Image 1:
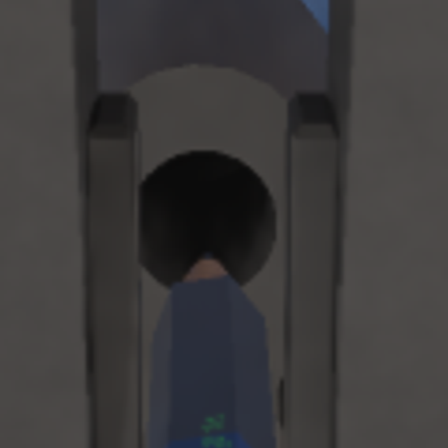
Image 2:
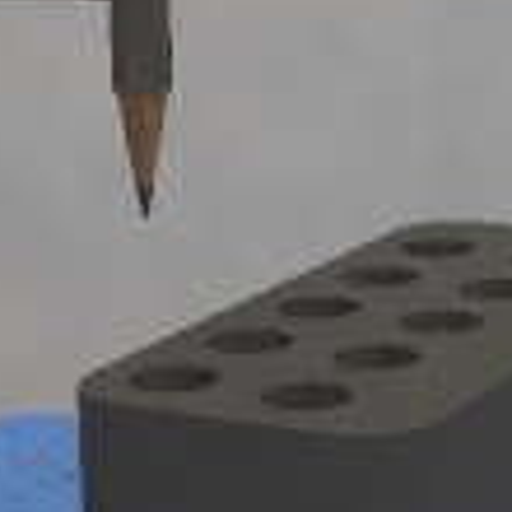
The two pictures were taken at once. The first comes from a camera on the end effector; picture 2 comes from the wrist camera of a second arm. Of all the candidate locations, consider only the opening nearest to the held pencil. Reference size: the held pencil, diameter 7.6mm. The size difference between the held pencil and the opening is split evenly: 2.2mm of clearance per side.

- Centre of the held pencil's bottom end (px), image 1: x=207, y=258
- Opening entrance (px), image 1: x=203, y=224
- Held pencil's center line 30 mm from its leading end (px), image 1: x=210, y=394
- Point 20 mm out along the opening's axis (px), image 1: x=202, y=294
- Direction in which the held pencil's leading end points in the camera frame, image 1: [-0.01, -0.44, 0.90]
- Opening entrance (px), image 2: x=174, y=378
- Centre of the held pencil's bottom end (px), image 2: x=145, y=218
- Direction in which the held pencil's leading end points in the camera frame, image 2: [0.02, 0.99, 0.14]
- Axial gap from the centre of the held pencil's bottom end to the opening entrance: 21.2 mm
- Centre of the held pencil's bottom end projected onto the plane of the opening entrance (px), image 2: x=151, y=381
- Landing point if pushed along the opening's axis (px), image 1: x=208, y=187
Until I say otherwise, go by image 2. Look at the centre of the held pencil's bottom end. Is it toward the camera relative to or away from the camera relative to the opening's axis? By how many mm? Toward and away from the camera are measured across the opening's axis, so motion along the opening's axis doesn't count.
Toward, 0.6 mm
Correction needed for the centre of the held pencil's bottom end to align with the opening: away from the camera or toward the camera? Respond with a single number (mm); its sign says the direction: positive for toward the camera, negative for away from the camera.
-0.6
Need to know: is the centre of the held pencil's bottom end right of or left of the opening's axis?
Left
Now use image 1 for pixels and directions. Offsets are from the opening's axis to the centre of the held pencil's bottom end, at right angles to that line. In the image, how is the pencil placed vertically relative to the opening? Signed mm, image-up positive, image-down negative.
+3.0 mm
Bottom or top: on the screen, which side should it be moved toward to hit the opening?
bottom
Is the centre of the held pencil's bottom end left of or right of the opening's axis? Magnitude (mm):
Right, 0.4 mm
